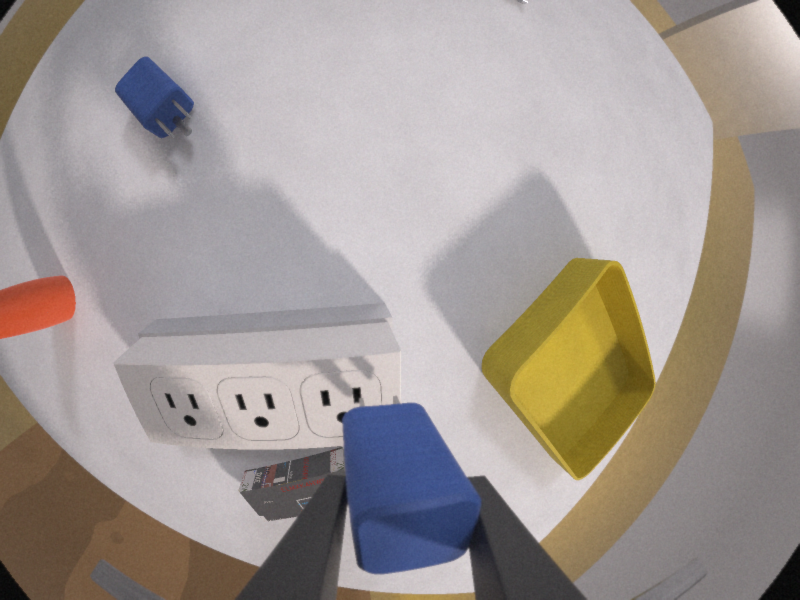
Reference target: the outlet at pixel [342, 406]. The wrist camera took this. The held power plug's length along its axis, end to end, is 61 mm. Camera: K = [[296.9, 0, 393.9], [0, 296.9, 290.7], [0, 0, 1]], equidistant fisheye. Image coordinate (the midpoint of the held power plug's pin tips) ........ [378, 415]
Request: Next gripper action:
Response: Swing the held power plug's tail end 11 deg to the far side, pivoting on its tip. Turn it 3 deg counterclockwise, as seen from its tail end. Move the held power plug 13.5 mm left. Then slide it straight in.
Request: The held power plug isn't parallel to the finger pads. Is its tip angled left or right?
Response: left
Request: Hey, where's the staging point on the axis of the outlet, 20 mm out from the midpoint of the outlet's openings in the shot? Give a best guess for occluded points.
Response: [345, 441]
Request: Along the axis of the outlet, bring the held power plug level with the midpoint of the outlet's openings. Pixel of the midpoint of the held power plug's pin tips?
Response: [375, 402]
